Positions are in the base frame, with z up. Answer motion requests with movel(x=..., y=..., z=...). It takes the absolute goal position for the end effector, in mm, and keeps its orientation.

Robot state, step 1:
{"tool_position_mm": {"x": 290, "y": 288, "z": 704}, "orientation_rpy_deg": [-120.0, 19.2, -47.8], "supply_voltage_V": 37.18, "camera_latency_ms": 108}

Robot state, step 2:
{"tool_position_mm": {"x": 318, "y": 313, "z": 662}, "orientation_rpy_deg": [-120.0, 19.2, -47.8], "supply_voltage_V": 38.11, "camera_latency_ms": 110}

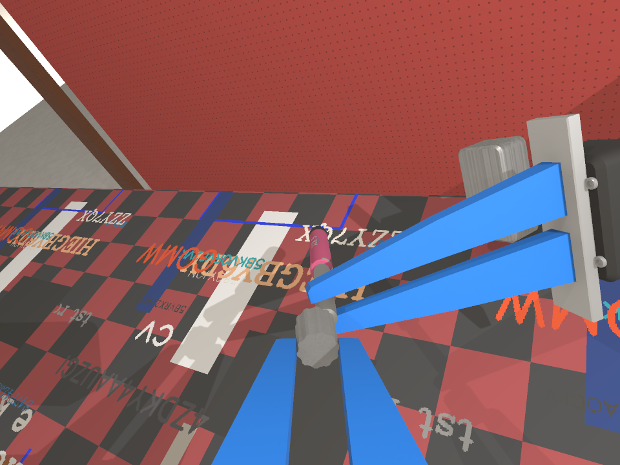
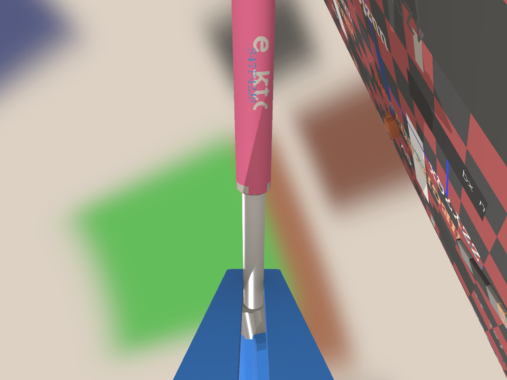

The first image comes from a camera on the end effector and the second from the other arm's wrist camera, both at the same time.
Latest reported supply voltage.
38.11 V
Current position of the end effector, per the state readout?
{"x": 318, "y": 313, "z": 662}
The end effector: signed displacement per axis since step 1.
{"x": 28, "y": 25, "z": -42}
